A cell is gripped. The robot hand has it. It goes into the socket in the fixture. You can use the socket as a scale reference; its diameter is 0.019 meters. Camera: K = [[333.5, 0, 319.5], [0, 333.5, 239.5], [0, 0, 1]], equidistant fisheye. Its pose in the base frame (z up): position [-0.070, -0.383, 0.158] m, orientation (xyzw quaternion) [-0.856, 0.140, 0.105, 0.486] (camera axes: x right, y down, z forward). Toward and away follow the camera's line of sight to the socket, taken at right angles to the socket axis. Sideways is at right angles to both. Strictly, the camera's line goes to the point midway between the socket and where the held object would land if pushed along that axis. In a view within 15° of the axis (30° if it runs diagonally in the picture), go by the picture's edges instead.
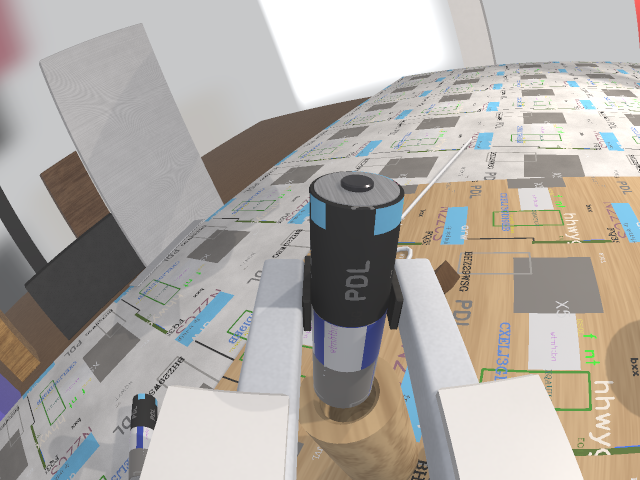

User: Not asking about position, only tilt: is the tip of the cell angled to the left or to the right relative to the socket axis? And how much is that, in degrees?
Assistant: left, 17.3 degrees
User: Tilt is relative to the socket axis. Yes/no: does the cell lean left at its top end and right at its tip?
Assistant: no
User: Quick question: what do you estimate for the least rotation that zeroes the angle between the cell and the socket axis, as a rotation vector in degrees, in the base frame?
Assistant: [-3, -18, 0]
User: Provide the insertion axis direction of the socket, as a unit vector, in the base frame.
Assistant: [0.00, 0.00, -1.00]
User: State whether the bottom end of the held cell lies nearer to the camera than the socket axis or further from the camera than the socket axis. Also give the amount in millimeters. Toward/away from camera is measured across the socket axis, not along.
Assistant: further, 0.5 mm
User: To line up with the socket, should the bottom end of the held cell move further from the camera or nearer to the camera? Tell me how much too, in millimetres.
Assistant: nearer, 0.5 mm
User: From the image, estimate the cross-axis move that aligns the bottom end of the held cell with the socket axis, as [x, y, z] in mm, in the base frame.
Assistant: [-0.5, -0.7, 0.0]
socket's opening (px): (345, 394)
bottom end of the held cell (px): (342, 384)
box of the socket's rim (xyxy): [318, 370, 374, 420]
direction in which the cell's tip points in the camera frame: [0.00, 0.85, 0.53]
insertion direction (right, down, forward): [0.32, 0.80, 0.50]
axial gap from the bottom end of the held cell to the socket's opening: 5.4 mm
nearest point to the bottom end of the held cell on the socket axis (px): (341, 386)
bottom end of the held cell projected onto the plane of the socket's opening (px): (347, 392)
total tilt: 18.5 degrees
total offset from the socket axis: 0.9 mm
